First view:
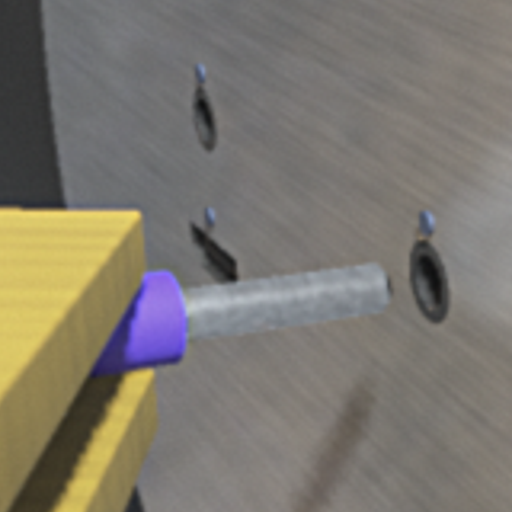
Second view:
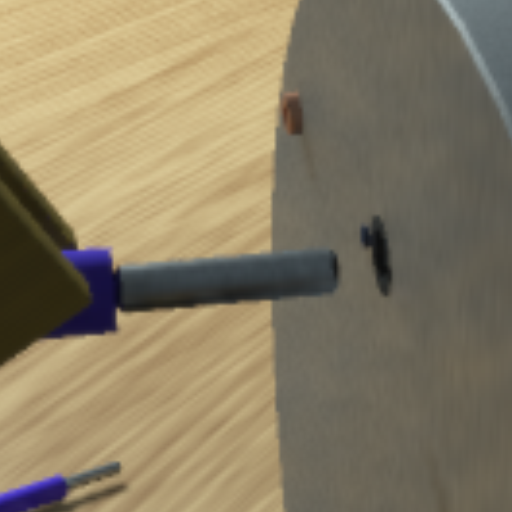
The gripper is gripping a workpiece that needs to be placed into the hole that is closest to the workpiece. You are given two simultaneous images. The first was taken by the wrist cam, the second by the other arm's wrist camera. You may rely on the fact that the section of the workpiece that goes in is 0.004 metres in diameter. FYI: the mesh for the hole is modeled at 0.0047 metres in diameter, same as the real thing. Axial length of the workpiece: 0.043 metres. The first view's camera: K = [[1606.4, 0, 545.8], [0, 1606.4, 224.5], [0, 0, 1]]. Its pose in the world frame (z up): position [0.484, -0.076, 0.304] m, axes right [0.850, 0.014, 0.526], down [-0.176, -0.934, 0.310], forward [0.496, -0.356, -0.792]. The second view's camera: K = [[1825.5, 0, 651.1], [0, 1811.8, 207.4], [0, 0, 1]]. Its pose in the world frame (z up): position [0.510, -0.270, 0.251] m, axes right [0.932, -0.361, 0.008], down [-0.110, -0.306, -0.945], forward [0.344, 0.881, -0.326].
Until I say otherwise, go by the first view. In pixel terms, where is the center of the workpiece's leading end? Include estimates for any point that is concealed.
(383, 287)
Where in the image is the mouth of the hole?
(429, 281)
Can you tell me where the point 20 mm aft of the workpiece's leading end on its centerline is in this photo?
(143, 321)
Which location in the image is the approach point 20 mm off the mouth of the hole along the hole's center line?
(195, 332)
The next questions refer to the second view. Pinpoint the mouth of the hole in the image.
(381, 255)
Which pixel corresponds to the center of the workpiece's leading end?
(337, 270)
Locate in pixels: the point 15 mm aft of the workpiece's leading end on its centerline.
(152, 286)
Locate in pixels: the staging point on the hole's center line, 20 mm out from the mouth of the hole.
(137, 285)
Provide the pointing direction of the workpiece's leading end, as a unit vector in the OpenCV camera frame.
[0.96, -0.08, 0.28]
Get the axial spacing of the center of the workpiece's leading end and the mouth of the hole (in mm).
4 mm
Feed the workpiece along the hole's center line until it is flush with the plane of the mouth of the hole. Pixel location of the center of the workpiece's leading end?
(381, 264)
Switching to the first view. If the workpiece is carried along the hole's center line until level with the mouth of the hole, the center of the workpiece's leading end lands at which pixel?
(424, 278)
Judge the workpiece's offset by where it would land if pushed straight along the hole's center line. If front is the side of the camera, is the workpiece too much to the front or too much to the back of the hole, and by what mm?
Too much to the back, 1 mm.
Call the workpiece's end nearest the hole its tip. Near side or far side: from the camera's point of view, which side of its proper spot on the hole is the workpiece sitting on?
Far side
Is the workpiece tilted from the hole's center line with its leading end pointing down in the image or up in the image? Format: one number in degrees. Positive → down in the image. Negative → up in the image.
4
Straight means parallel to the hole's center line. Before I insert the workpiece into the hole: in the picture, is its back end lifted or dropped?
Lifted
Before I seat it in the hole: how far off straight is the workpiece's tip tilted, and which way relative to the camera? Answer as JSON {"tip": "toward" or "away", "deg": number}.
{"tip": "away", "deg": 2}
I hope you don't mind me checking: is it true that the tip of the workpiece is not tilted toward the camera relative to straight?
Yes
